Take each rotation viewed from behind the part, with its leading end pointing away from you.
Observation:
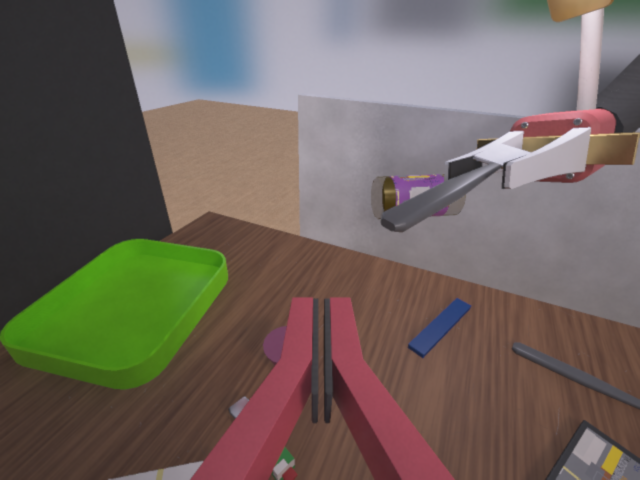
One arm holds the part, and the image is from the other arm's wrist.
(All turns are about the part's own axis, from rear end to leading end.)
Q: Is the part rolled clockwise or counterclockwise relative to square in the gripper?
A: Counterclockwise
